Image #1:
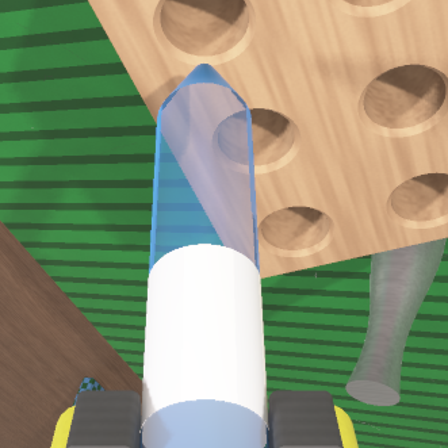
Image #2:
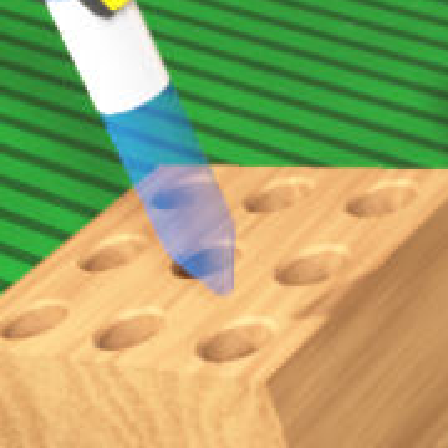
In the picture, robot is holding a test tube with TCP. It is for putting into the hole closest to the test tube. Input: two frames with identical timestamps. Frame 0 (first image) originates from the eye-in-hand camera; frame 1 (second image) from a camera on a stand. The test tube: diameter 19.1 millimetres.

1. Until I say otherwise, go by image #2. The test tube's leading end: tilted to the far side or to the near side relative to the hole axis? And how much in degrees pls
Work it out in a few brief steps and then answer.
If it were straight, the test tube would be seen about 64° from end-on
It's seen about 62° from end-on
Its back end leans 64 - 62 = 2° to the near side, so its leading end points to the far side
Answer: 2° to the far side

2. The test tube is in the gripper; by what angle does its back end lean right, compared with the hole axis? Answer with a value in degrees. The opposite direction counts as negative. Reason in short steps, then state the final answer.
Leading end at (225,290)
50 mm back along its center line: (150,128)
If it were straight, that would be at (166,119)
The difference has a component of 18.2 px left
At about 4.04 px/mm, that's 18.2 / 4.04 = 4.5 mm
Its back end leans asin(4.5 / 50) = 5° that way, so its leading end points right
Answer: -5
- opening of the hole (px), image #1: (204,24)
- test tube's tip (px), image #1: (204,73)
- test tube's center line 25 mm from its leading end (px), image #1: (204,148)
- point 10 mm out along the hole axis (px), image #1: (204,54)
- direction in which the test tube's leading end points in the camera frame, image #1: [0.00, -0.79, 0.61]
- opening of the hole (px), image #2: (236,338)
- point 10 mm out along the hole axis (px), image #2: (225,306)
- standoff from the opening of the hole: 14.1 mm
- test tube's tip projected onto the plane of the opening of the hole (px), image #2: (241,336)
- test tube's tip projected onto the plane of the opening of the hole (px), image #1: (204,30)
